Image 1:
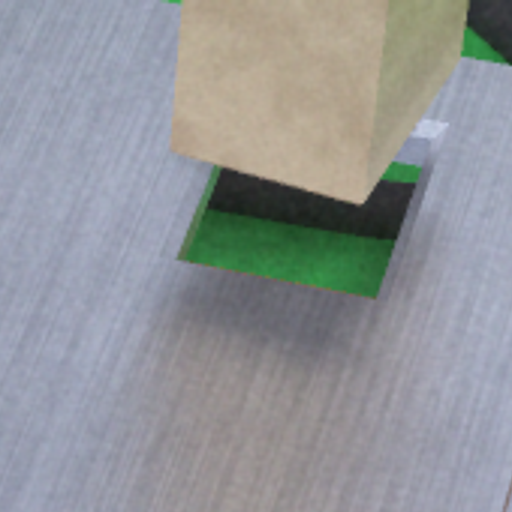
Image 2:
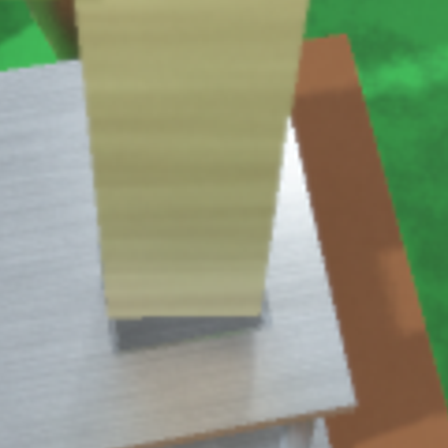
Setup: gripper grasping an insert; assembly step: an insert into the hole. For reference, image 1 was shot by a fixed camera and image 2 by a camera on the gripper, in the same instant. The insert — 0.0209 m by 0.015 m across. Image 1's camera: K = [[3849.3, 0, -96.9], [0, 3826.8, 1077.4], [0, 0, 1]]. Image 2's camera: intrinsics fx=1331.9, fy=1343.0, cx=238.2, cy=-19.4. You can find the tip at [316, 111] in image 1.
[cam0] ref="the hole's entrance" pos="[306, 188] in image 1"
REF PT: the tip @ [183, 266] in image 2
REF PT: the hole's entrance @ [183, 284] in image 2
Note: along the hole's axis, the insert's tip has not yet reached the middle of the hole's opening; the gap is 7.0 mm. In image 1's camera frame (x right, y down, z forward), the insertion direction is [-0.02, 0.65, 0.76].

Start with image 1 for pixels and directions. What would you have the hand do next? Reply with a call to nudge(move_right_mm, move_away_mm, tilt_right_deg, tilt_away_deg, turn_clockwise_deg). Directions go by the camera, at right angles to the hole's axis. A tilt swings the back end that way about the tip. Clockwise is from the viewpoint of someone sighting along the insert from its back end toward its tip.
nudge(0.0, -0.1, 0, -2, -9)
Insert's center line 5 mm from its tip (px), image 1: [323, 53]
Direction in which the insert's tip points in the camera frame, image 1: [-0.02, 0.67, 0.74]
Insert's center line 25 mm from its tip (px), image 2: [185, 186]
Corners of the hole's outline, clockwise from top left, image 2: [104, 247], [245, 223], [265, 322], [118, 348]
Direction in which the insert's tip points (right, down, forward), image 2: [-0.04, 0.57, 0.82]
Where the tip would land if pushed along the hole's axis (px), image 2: [184, 284]
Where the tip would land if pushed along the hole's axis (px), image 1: [307, 188]
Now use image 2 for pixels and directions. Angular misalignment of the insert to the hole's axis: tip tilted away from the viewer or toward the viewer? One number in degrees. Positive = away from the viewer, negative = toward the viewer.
-1
